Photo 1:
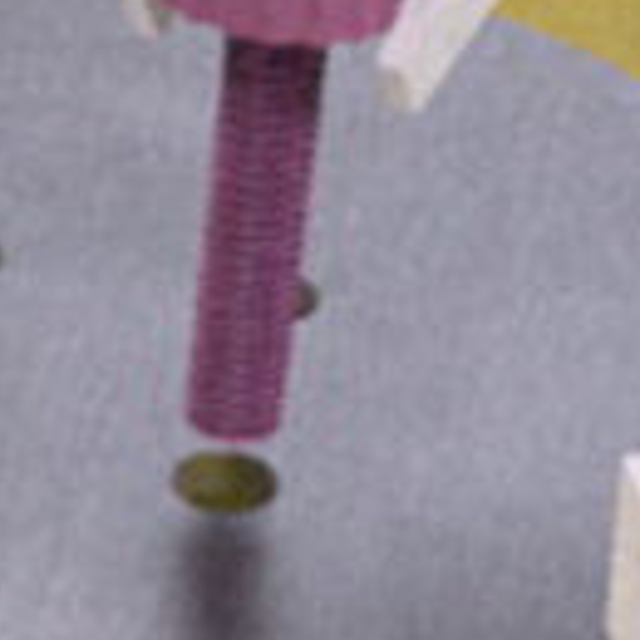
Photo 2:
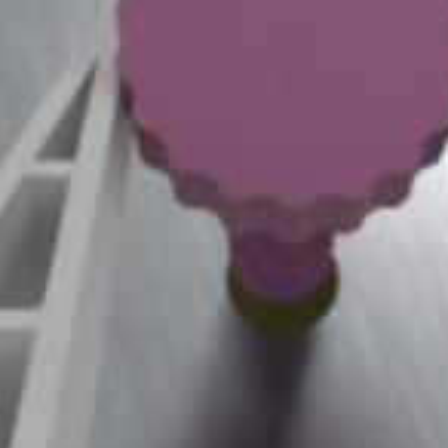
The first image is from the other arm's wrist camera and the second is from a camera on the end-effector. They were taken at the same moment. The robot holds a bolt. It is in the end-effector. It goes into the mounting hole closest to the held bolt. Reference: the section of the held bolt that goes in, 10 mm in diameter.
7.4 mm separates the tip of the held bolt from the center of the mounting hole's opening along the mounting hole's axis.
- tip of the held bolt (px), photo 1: (232, 422)
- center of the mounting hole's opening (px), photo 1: (225, 481)
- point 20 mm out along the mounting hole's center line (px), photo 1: (239, 312)
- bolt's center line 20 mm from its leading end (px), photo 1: (254, 238)
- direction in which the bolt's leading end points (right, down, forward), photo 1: [-0.07, 0.87, 0.50]
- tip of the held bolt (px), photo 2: (280, 249)
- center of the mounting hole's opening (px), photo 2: (282, 278)
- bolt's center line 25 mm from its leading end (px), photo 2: (285, 165)
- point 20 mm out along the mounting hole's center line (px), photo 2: (284, 197)
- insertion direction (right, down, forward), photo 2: [-0.01, 0.48, 0.88]
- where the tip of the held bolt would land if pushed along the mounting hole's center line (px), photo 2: (280, 277)
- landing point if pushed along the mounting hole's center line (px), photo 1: (226, 483)

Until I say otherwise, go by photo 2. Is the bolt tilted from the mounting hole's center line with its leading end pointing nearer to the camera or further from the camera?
further

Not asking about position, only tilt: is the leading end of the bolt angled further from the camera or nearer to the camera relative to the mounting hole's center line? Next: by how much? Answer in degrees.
further, 5.8 deg

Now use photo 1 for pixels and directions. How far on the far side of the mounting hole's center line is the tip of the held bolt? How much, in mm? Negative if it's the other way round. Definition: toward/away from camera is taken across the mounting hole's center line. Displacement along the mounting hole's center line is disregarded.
-0.2

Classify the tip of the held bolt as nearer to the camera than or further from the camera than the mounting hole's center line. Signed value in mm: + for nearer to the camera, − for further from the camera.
+0.2
